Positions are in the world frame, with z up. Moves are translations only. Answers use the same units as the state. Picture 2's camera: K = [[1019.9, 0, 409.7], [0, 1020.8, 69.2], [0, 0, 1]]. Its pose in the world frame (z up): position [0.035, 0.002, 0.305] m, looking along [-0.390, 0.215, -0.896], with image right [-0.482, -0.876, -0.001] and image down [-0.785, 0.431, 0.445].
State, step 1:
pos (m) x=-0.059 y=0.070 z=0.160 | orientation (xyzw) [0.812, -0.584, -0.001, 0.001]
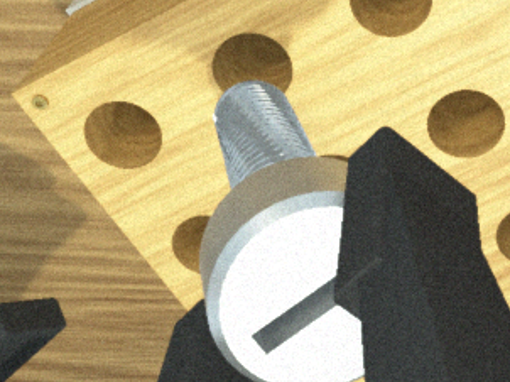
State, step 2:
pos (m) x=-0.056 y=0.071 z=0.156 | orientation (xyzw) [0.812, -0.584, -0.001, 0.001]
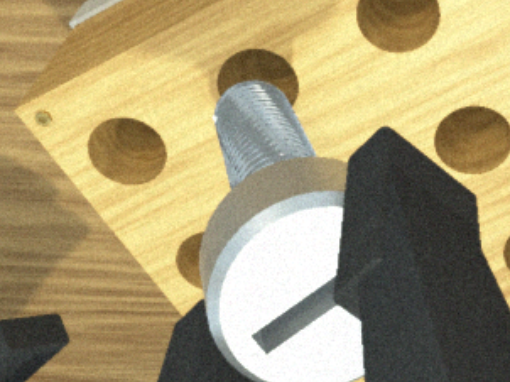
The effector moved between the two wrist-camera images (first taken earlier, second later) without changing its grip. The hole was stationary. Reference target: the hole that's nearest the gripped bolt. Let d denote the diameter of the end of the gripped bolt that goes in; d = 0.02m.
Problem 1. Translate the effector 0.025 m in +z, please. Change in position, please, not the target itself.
x=0.000 y=0.000 z=0.025

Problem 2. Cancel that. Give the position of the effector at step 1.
x=-0.059 y=0.070 z=0.160
